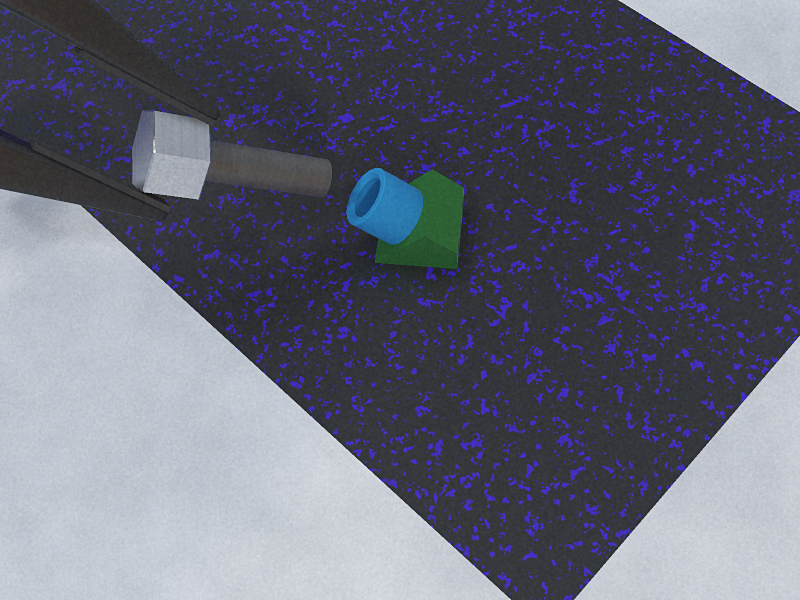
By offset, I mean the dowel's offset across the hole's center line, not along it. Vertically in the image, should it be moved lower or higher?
Higher

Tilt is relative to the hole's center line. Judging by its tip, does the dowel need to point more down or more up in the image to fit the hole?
down

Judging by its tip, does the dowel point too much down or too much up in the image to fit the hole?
up

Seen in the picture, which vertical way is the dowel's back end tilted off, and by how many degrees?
Down, 18°

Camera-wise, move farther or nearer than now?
Nearer
